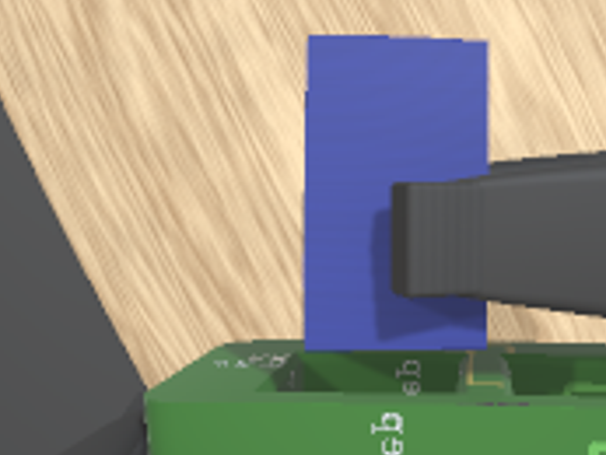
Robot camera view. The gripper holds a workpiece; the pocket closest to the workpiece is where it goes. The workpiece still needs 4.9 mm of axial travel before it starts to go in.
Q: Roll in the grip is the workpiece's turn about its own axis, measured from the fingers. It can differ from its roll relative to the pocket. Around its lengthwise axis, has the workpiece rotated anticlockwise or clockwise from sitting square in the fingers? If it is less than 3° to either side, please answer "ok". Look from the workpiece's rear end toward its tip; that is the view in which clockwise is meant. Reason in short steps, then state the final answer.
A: Across its tip, its midline runs from (304, 346) to (469, 345)
Square in the fingers, that would run from (307, 347) to (462, 343)
So it's rolled about 16° clockwise
=> Clockwise
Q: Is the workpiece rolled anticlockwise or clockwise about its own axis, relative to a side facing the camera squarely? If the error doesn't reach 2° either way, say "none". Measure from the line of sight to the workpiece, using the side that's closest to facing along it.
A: Anticlockwise
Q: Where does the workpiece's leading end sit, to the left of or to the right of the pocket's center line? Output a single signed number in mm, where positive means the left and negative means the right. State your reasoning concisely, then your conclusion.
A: Tip at (387, 345), pocket at (370, 370)
Gap along the axis ≈ 4.9 mm
Pushed straight in, it lands at (387, 372)
Its miss has a component of 16.9 px to the right
Scale that way ≈ 5.58 px/mm
Offset = 16.9 / 5.58 = 3.0 mm
=> -3.0
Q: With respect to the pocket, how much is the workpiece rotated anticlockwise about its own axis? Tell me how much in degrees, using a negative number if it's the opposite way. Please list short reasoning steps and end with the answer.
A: Across its tip, its midline runs from (304, 346) to (469, 345)
Matched to the pocket, that would run from (305, 345) to (471, 345)
So it's rolled about 12° anticlockwise
=> 12
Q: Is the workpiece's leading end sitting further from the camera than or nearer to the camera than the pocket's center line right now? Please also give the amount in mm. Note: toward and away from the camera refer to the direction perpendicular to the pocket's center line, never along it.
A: Hard to tell from this view: probably between 6.0 mm nearer and 7.0 mm further. I'd look again from closer, or from another side.
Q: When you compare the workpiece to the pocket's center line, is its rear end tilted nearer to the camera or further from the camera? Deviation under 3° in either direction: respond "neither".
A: Further
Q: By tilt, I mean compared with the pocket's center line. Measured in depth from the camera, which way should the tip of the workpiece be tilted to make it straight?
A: Away from the camera
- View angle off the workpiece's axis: 87°
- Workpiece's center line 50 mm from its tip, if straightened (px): (387, 61)
